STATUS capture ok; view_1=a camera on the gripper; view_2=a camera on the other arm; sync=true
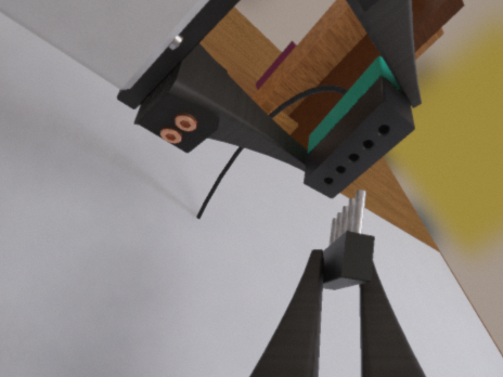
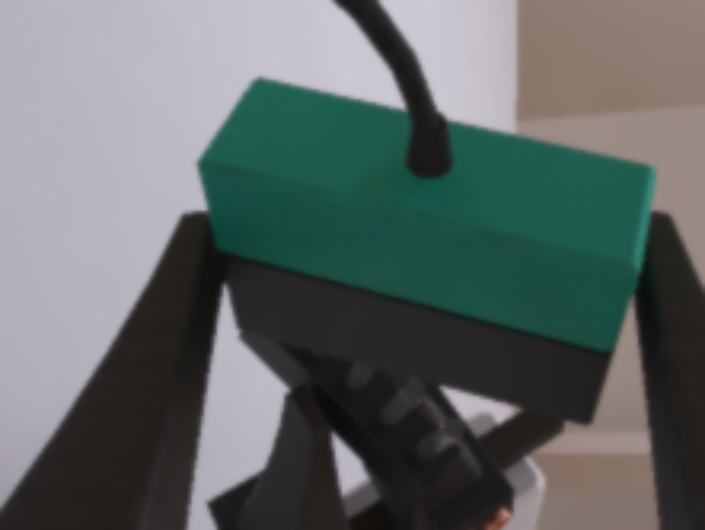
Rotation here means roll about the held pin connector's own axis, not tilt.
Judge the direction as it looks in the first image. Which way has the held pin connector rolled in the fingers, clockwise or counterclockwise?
clockwise

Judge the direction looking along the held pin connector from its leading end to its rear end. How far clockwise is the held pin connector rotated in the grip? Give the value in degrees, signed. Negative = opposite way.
-17

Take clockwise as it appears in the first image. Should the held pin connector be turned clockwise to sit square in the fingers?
no
